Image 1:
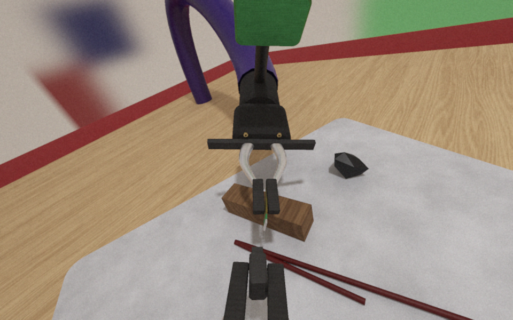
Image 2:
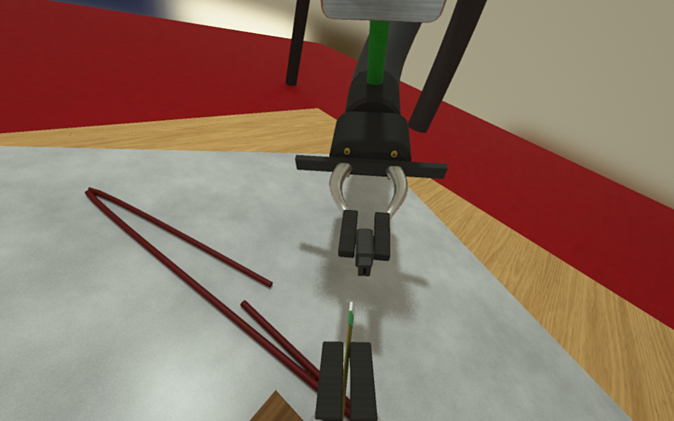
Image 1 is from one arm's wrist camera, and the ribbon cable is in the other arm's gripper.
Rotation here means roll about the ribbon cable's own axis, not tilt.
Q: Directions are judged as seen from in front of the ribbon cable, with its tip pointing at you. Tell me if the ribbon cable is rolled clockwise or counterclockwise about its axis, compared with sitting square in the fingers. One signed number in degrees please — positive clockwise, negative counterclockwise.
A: 9.7
